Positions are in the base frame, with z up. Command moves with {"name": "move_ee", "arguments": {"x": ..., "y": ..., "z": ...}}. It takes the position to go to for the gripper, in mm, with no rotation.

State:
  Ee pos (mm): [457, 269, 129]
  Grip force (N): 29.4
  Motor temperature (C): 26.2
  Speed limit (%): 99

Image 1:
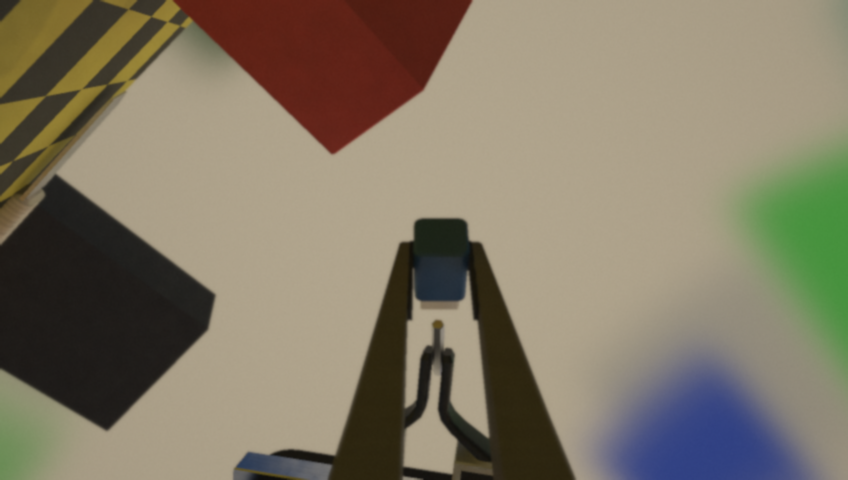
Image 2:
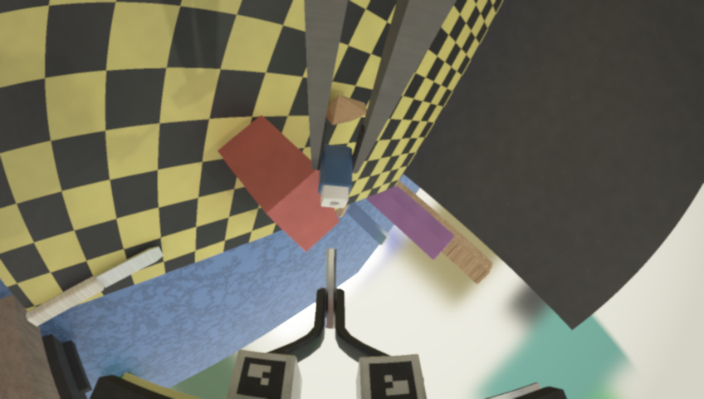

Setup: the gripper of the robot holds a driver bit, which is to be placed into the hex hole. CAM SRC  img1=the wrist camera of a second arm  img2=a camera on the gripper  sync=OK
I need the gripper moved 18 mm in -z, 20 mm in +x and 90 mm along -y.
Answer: {"name": "move_ee", "arguments": {"x": 477, "y": 179, "z": 111}}

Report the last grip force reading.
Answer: 29.4 N
